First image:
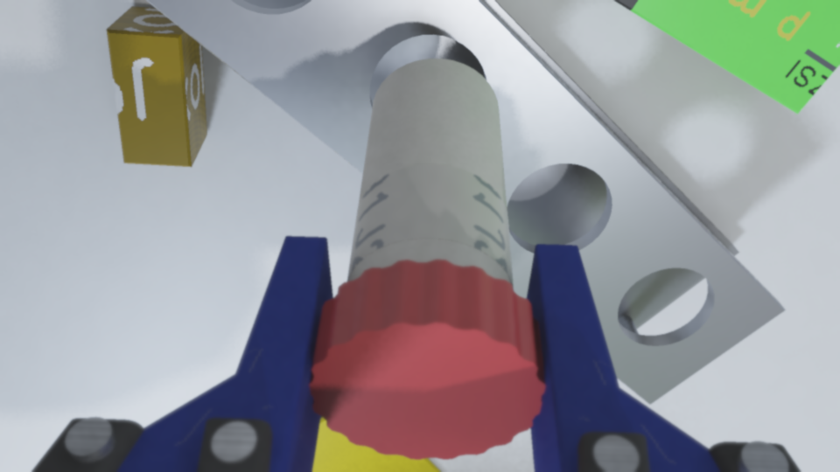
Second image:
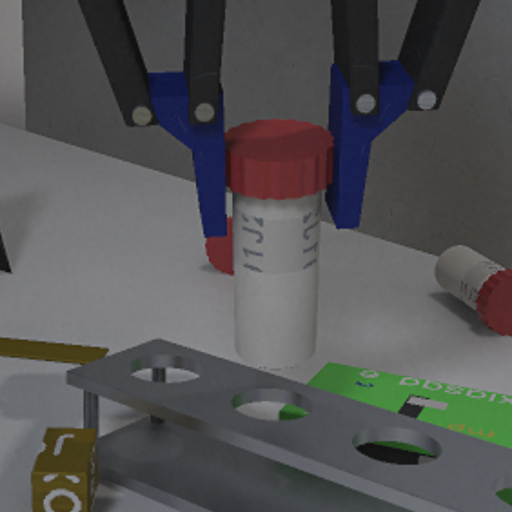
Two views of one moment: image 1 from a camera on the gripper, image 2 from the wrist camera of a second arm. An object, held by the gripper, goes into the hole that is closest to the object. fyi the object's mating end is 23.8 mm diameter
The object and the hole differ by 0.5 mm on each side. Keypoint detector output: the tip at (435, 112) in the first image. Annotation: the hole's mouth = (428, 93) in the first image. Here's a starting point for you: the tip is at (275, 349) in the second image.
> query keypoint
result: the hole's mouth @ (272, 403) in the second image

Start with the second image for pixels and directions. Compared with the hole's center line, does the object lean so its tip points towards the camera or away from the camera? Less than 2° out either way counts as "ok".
away
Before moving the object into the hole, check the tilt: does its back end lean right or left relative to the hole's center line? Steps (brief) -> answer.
Tip at (275, 349)
50 mm back along its center line: (276, 190)
If it were straight, that would be at (287, 178)
The difference has a component of 9.5 px left
At about 3.69 px/mm, that's 9.5 / 3.69 = 2.6 mm
Its back end leans asin(2.6 / 50) = 3° that way, so its tip points right
Final answer: left
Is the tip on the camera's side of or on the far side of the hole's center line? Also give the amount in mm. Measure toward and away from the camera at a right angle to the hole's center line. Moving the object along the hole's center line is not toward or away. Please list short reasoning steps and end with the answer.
The second image: tip at (275, 349), hole at (272, 403)
The first image: tip at (435, 112), hole at (428, 93)
Let g be the gap along the axis, d the offset away from the second image's camera, and s the offset to the right in the second image
s ≈ -0.3 mm
In the second image it looks 16.2 mm out along the axis: 0.92 g + 0.39 d = 16.2
In the first image it looks 3.6 mm out along the axis: 0.35 g - 0.88 d + 0.33 s = 3.6
Solving: g = 16.6 mm, d = 2.4 mm
Final answer: far side, 2.4 mm
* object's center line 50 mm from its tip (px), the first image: (429, 313)
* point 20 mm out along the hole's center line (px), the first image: (436, 131)
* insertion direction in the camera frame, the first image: [-0.06, -0.52, 0.85]
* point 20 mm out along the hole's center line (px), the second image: (277, 340)
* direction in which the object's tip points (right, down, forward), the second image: [0.02, 0.80, 0.60]
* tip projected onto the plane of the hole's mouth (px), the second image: (271, 400)
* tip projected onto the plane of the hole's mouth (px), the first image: (429, 82)
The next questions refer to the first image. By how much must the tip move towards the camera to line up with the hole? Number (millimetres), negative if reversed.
-2.4
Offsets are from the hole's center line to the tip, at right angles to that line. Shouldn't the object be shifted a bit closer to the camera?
No
